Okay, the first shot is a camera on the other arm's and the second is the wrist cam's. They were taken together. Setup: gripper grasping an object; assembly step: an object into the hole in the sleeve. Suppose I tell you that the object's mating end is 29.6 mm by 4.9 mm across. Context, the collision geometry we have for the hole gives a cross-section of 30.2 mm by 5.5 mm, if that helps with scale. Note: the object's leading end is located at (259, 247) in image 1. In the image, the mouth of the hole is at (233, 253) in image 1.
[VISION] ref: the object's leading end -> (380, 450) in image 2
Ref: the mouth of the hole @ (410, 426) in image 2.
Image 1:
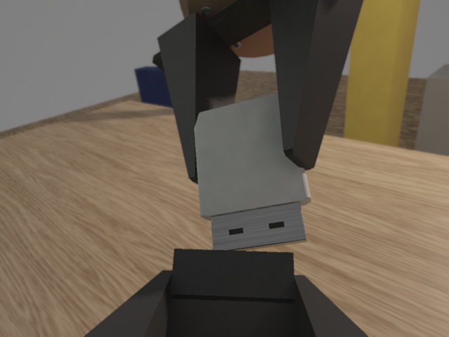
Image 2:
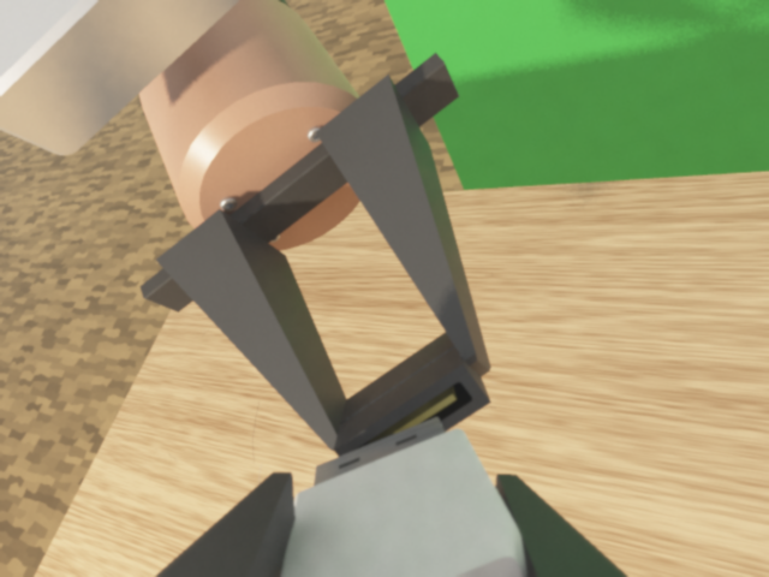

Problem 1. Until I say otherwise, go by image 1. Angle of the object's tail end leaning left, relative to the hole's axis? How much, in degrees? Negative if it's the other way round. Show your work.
Tip at (259, 247)
50 mm back along its center line: (241, 113)
If it were straight, that would be at (258, 112)
The difference has a component of 17.3 px left
At about 2.68 px/mm, that's 17.3 / 2.68 = 6.5 mm
Its tail end leans asin(6.5 / 50) = 7° that way, so its tip points right
=> 7

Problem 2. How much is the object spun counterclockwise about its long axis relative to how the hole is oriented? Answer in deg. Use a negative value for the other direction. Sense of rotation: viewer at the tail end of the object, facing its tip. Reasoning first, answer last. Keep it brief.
Across its tip, its midline runs from (215, 253) to (307, 240)
Matched to the hole, that would run from (213, 252) to (306, 242)
So it's rolled about 15° clockwise
=> -15

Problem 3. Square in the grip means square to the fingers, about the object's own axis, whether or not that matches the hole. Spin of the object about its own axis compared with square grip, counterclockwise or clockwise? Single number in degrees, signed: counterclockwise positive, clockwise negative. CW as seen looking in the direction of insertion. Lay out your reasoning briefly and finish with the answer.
Across its tip, its midline runs from (215, 253) to (307, 240)
Square in the fingers, that would run from (223, 255) to (303, 238)
So it's rolled about 22° counterclockwise
=> 22

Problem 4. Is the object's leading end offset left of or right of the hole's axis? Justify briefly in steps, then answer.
Tip at (259, 247), hole at (233, 253)
Gap along the axis ≈ 2.0 mm
Pushed straight in, it lands at (259, 254)
Its miss has a component of 26.6 px right
Scale that way ≈ 3.19 px/mm
Offset = 26.6 / 3.19 = 8.3 mm
=> Right
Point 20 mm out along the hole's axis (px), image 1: (234, 193)
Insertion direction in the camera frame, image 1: [-0.04, 0.93, -0.38]
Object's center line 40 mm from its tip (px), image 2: (396, 561)
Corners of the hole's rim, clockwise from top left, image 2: (350, 453), (459, 380), (474, 399), (364, 471)
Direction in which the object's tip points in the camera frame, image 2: [-0.06, -0.15, 0.99]
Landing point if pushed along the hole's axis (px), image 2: (380, 446)
